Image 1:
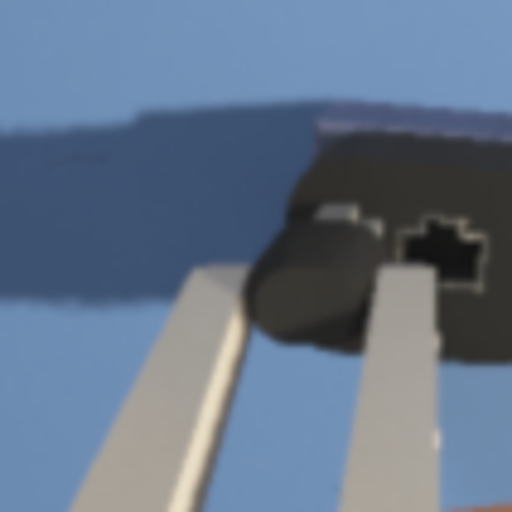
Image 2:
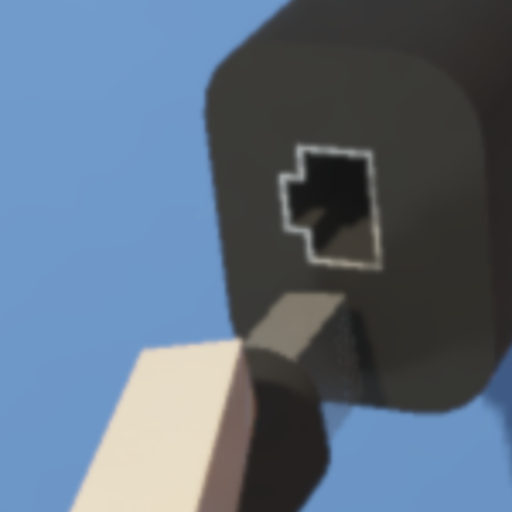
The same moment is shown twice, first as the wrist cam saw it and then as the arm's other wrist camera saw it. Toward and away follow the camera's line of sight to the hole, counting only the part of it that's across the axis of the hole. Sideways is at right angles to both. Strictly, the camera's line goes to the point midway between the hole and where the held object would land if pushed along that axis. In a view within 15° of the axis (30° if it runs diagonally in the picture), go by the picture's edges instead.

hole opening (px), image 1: (440, 259)
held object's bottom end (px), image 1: (341, 241)
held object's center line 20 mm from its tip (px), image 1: (323, 274)
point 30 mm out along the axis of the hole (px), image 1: (428, 312)
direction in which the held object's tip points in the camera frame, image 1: [0.00, -0.15, 0.99]
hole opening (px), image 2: (339, 207)
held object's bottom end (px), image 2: (326, 342)
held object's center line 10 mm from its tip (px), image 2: (287, 392)
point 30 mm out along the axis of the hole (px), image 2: (212, 355)
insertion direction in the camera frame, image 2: [0.30, -0.46, 0.83]
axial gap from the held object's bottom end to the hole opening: 0.2 cm
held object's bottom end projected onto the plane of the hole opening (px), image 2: (334, 332)
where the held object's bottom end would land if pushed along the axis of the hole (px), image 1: (343, 238)
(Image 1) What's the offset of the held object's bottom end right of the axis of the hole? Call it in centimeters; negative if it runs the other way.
-1.4
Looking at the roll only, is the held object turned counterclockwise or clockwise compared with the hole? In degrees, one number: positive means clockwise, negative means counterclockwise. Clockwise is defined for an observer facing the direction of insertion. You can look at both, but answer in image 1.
-5
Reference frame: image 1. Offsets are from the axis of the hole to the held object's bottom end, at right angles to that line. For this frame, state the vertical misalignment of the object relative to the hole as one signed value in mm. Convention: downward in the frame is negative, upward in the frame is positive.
+3 mm
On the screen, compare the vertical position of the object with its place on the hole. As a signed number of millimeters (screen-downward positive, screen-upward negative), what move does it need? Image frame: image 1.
+3 mm
